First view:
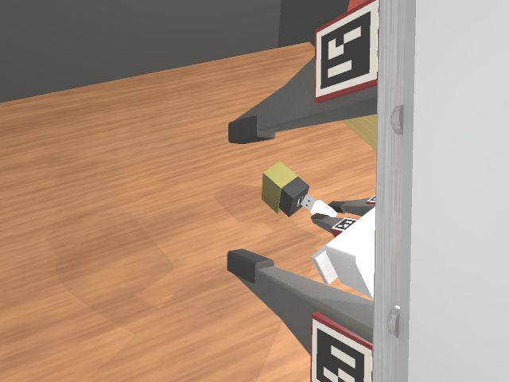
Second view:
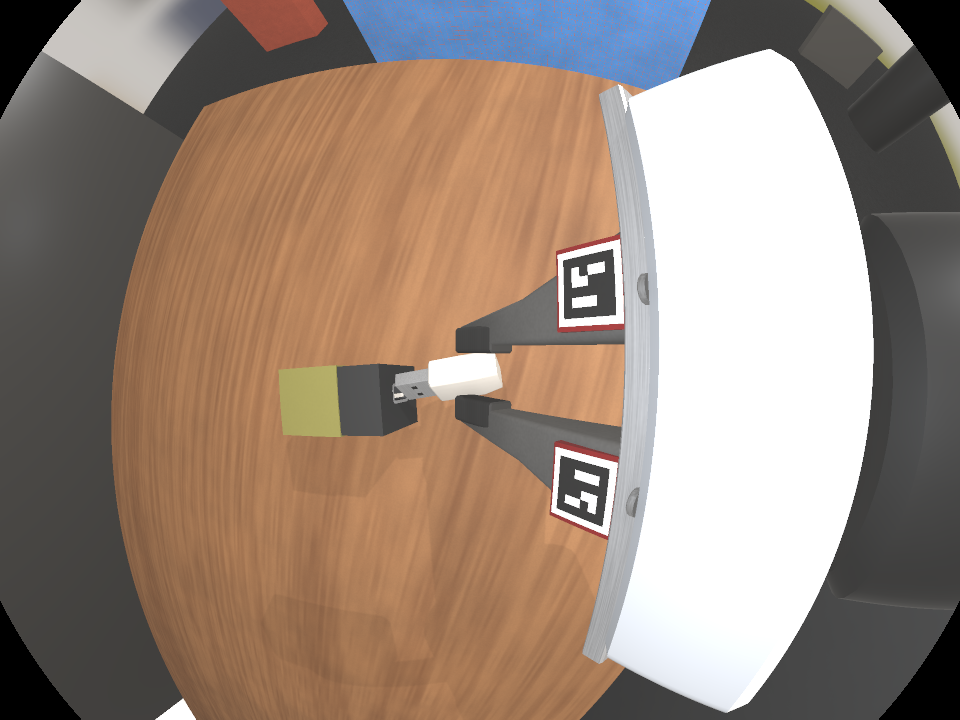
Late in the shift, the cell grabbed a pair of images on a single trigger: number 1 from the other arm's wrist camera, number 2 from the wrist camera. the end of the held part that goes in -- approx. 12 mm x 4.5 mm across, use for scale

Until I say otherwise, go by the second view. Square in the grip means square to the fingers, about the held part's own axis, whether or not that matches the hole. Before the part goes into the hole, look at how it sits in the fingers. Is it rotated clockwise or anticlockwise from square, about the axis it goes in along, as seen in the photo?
It's rotated clockwise from square.
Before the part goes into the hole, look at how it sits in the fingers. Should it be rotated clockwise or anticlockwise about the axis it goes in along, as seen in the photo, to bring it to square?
It should be rotated anticlockwise.
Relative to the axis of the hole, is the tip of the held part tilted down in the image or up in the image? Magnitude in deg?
6 degrees down
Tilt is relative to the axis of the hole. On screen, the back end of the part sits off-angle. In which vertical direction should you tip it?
Down
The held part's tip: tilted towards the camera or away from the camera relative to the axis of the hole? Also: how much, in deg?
1 degree away
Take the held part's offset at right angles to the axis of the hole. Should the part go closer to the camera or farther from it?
Farther
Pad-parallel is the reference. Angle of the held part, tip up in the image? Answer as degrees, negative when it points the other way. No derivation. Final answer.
-11
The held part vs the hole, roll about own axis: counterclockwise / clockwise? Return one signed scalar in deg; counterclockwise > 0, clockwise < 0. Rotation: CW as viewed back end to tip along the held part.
-27
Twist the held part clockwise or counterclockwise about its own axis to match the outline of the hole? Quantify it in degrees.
27 degrees counterclockwise
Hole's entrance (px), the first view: [299, 201]
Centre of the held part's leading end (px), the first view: [304, 199]
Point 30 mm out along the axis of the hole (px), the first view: [322, 221]
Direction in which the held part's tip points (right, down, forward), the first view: [-0.72, -0.53, 0.44]
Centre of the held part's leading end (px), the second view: [402, 387]
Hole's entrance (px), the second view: [400, 392]
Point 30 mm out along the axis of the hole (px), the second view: [483, 388]
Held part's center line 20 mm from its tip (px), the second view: [458, 378]
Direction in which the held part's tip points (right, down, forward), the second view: [-0.97, 0.18, 0.15]
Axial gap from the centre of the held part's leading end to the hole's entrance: 3 mm
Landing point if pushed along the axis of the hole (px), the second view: [394, 387]
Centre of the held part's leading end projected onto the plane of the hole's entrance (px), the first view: [302, 197]
